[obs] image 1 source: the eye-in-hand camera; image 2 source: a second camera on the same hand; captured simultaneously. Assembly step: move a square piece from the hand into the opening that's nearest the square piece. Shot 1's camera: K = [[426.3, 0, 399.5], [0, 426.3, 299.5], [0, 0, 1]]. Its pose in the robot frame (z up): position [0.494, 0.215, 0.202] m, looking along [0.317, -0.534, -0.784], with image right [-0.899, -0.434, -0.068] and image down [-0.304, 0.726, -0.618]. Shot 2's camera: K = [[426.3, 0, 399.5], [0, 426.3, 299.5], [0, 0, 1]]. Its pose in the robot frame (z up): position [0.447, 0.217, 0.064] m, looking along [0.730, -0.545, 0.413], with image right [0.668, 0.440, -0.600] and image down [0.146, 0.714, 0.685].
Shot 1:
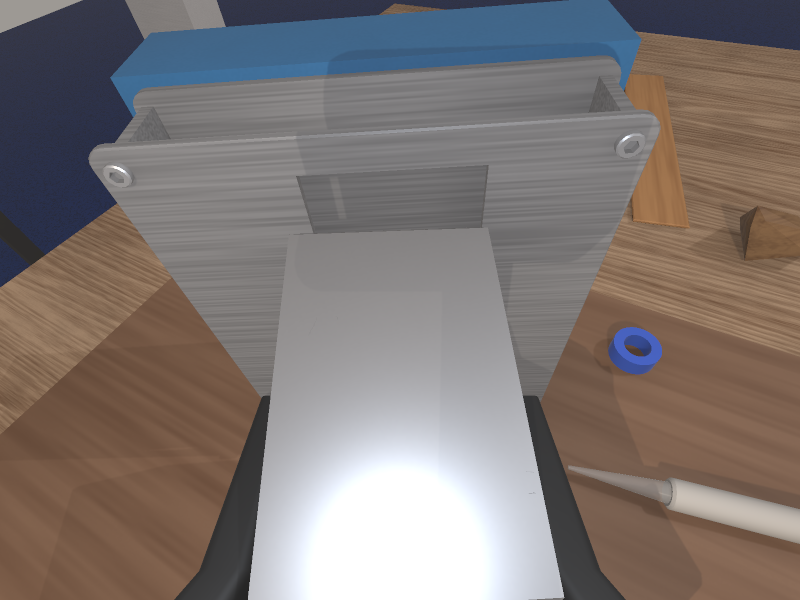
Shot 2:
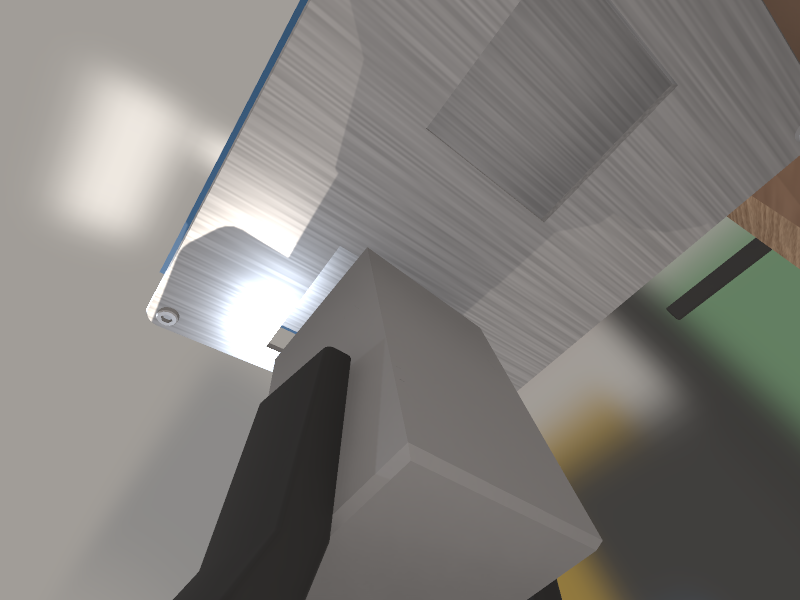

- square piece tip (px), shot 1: (390, 281)
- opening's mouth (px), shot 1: (398, 240)
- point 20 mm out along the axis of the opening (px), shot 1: (397, 305)
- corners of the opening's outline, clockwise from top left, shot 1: (295, 176), (488, 164), (475, 289), (332, 295)
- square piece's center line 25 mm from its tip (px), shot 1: (394, 380)
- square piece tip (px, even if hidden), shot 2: (379, 340)
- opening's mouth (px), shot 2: (361, 329)
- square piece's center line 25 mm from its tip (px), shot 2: (390, 402)
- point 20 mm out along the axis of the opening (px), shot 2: (363, 379)
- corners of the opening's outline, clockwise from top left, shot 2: (339, 245), (455, 313), (377, 394), (265, 346)
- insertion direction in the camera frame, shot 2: [-0.11, -0.58, 0.81]
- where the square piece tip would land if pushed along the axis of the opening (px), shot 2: (377, 321)
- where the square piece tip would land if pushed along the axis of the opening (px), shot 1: (390, 256)
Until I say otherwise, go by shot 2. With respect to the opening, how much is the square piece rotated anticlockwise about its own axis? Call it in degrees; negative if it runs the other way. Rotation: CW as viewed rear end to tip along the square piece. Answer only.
-4
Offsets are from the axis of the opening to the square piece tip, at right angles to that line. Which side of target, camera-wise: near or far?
Near.
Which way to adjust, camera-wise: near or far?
Far.
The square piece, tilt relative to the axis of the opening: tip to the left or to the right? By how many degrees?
2 degrees left
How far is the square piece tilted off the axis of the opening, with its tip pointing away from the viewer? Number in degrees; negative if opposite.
7
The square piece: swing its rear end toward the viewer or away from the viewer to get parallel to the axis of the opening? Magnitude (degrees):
7 degrees away
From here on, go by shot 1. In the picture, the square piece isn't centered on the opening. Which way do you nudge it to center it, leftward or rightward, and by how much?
Rightward, 1.7 mm
